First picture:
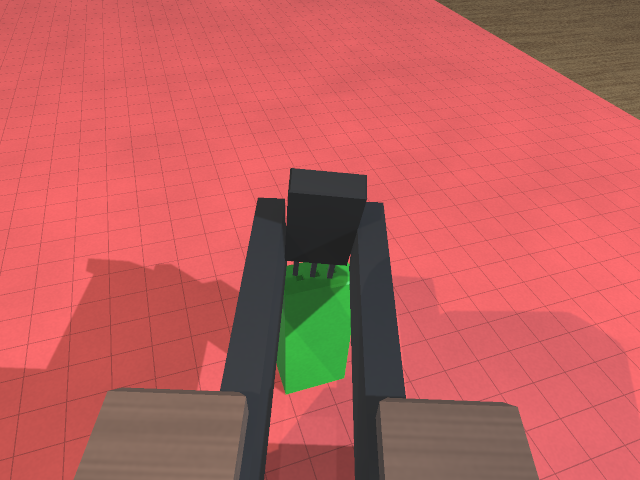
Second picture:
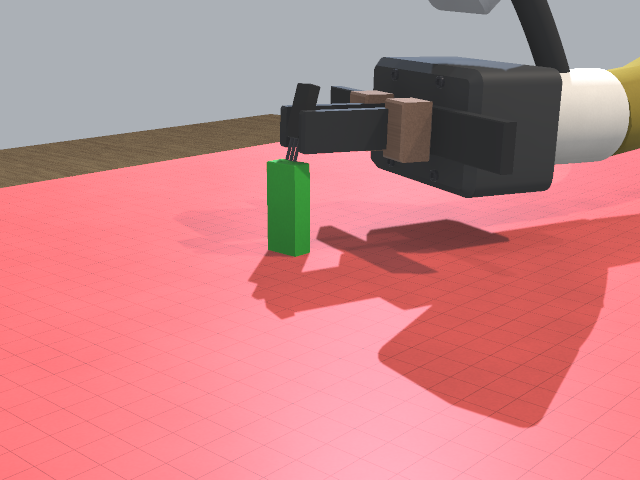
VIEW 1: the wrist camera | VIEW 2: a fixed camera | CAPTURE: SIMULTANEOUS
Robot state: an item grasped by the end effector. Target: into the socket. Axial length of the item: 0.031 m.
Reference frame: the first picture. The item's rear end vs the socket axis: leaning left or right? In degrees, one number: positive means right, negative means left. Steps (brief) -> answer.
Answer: Tip at (312, 274)
30 mm back along its center line: (327, 186)
If it were straight, that would be at (318, 146)
The difference has a component of 10.8 px right
At about 6.49 px/mm, that's 10.8 / 6.49 = 1.7 mm
Its rear end leans asin(1.7 / 30) = 3° that way, so its tip points left
Answer: +3

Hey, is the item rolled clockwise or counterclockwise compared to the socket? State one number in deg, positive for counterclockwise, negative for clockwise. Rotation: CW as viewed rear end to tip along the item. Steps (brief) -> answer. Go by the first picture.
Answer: Across its tip, its midline runs from (292, 273) to (332, 276)
Matched to the socket, that would run from (293, 279) to (331, 270)
So it's rolled about 20° clockwise
Answer: -20

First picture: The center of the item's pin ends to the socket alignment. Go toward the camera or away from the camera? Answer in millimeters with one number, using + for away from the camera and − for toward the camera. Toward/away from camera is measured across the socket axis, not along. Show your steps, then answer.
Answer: The first picture: tip at (312, 274), socket at (315, 273)
The second picture: tip at (290, 160), socket at (288, 162)
Let g be the gap along the axis, d the offset away from the first picture's camera, and s the offset to the right in the first picture
s ≈ -0.7 mm
In the first picture it looks -0.3 mm out along the axis: 0.69 g + 0.73 d = -0.3
In the second picture it looks 0.5 mm out along the axis: 0.98 g - 0.07 d + 0.16 s = 0.5
Solving: g = 0.6 mm, d = -0.9 mm
Answer: +0.9

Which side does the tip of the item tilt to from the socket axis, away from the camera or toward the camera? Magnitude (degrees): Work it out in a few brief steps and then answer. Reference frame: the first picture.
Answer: If it were straight, the item would be seen about 43° from end-on
It's seen about 26° from end-on
Its rear end leans 43 - 26 = 17° toward the camera, so its tip points away from the camera
Answer: 17° away
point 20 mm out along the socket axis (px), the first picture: (320, 195)
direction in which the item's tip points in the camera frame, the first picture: [-0.09, 0.50, 0.86]
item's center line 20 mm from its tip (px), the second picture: (302, 111)
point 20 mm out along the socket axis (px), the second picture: (287, 111)
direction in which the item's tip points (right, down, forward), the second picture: [-0.24, 0.97, 0.07]
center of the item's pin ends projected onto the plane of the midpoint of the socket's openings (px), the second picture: (290, 162)
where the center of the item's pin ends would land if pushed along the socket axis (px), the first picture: (312, 276)
